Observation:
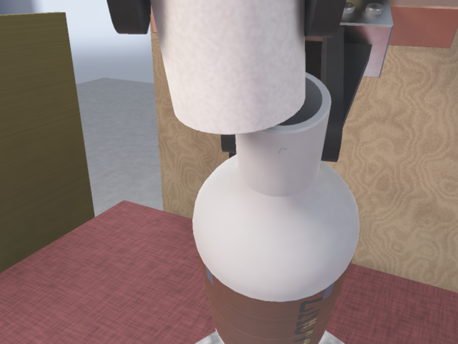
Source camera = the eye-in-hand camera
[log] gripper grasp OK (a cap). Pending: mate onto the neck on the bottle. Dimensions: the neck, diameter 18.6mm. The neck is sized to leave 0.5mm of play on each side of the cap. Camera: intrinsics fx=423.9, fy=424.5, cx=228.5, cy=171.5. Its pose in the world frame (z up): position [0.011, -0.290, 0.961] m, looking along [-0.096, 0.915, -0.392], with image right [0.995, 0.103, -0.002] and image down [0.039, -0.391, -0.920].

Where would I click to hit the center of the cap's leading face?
[238, 100]

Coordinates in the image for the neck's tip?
[281, 97]

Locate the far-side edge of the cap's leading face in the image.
[242, 72]

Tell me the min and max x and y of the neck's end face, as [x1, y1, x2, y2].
[233, 66, 331, 132]

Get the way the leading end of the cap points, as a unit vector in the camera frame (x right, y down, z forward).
[0.11, 0.79, 0.60]

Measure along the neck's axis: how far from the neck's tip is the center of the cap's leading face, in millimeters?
5 mm

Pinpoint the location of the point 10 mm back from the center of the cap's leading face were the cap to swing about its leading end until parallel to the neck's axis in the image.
[236, 52]

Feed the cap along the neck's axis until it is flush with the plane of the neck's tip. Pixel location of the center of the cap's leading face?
[239, 119]

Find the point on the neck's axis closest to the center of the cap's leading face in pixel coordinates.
[283, 77]

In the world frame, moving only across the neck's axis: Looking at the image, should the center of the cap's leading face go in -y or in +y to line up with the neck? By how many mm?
6 mm +y

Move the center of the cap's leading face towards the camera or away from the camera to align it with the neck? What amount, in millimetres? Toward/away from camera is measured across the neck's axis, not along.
6 mm away

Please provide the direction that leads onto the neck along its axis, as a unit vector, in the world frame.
[0.00, 0.48, -0.88]

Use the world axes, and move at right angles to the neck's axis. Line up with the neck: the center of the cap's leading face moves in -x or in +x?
+x

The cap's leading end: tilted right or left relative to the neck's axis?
right

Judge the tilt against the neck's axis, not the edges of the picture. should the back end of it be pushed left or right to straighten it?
right

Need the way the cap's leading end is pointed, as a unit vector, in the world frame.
[0.08, 0.25, -0.97]

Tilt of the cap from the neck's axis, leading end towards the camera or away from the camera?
towards

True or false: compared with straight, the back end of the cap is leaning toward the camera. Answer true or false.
false
